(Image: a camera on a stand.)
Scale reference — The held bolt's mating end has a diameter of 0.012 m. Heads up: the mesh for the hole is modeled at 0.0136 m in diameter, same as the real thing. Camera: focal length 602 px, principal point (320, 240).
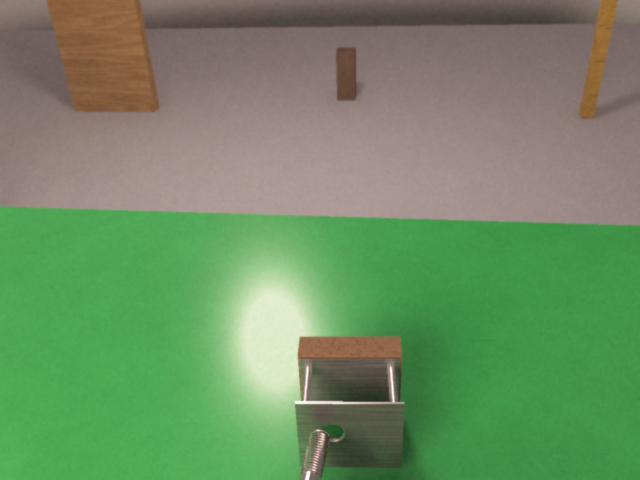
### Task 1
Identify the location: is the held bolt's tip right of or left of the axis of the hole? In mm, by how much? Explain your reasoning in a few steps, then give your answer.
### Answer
Tip at (320, 436), hole at (332, 433)
Gap along the axis ≈ 8.3 mm
Pushed straight in, it lands at (320, 425)
Its miss has a component of 12.3 px left
Scale that way ≈ 1.65 px/mm
Offset = 12.3 / 1.65 = 7.5 mm
=> left, 7.5 mm
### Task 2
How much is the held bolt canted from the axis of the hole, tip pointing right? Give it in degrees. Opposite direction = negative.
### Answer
+8
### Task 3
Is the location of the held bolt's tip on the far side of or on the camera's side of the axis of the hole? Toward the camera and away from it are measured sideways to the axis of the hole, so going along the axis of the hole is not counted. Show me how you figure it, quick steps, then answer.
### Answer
Tip at (320, 436), hole at (332, 433)
Gap along the axis ≈ 8.3 mm
Pushed straight in, it lands at (320, 425)
Its miss has a component of 7.1 px towards the camera
Scale that way ≈ 1.13 px/mm
Offset = 7.1 / 1.13 = 6.3 mm
=> camera's side
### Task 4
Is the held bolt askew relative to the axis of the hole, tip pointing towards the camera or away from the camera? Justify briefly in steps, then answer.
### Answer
If it were straight, the held bolt would be seen about 50° from end-on
It's seen about 45° from end-on
Its tail end leans 50 - 45 = 5° towards the camera, so its tip points away from the camera
=> away
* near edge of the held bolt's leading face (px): (320, 429)
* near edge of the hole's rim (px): (333, 425)
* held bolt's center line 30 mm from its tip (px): (310, 476)
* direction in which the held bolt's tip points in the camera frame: [0.18, -0.43, 0.88]
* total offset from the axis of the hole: 9.7 mm
